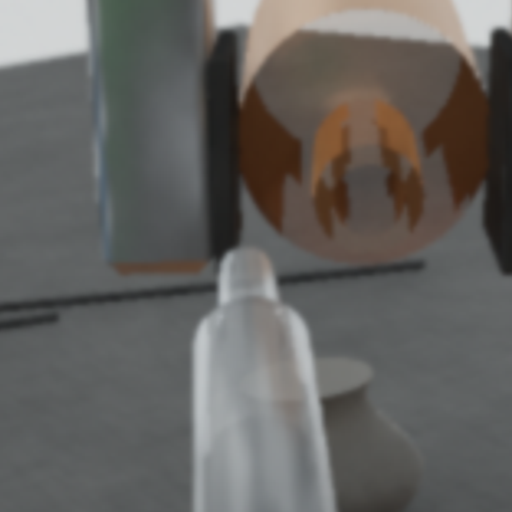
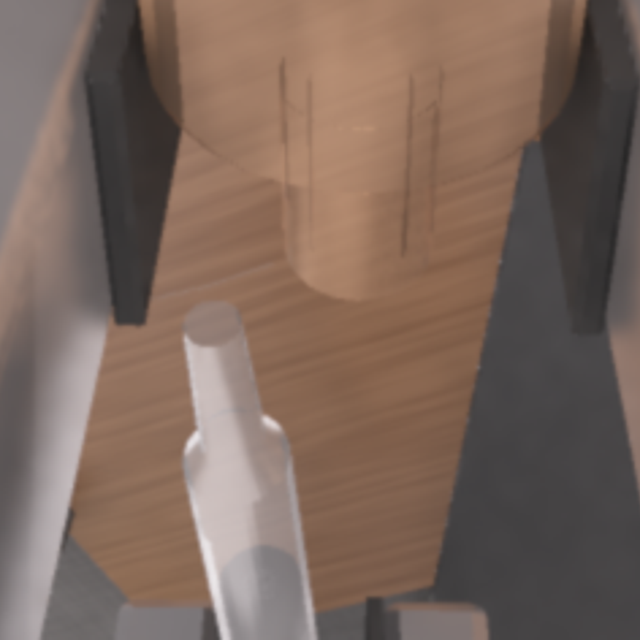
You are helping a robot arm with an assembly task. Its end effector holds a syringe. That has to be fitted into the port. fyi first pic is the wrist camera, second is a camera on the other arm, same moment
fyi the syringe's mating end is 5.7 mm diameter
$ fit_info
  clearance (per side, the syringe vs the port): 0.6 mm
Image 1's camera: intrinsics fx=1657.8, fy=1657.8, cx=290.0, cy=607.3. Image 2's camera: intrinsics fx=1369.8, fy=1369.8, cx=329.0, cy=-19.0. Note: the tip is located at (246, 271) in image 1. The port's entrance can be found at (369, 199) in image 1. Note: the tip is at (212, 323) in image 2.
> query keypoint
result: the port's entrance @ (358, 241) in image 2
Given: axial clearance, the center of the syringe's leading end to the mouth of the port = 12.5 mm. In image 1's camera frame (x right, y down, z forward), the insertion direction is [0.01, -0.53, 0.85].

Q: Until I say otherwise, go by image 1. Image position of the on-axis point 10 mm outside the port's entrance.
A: (372, 235)
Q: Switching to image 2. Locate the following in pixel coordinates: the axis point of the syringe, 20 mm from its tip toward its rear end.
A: (239, 469)
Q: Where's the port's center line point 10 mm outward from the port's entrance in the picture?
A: (357, 330)
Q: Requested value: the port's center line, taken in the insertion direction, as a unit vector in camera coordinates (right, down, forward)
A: [0.00, -0.79, -0.61]
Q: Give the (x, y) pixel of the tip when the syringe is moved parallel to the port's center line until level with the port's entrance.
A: (202, 214)
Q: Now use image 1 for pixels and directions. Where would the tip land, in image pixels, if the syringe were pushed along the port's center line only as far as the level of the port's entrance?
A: (250, 225)
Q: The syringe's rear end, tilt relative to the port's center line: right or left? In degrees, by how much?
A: 4 deg right
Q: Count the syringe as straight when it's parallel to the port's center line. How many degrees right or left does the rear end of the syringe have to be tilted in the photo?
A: 4° left.
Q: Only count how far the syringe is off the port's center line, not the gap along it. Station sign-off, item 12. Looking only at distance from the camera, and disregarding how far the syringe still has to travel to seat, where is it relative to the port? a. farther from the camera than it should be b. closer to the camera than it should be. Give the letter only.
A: a
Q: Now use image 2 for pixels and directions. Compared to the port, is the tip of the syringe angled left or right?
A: Left.
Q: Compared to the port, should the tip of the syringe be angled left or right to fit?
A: Right.
